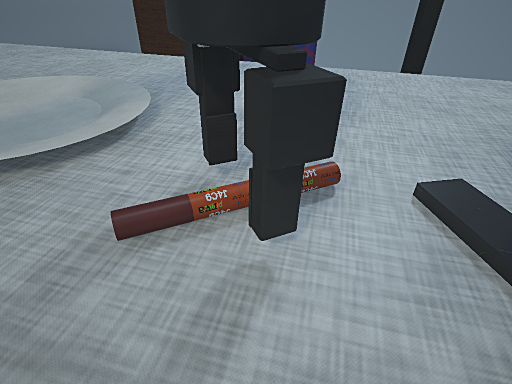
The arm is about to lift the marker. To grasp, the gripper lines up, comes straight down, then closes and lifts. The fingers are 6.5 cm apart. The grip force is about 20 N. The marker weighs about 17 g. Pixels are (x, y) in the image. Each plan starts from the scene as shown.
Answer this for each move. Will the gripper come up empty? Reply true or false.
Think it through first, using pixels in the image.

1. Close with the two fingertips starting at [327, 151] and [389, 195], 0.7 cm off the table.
Way in: clear.
Between the pads: nothing. They close 0.6 cm to the side of it.
Answer: true

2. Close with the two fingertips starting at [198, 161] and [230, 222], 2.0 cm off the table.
Way in: clear.
Between the pads: nothing. They close 0.4 cm short of it.
Answer: true
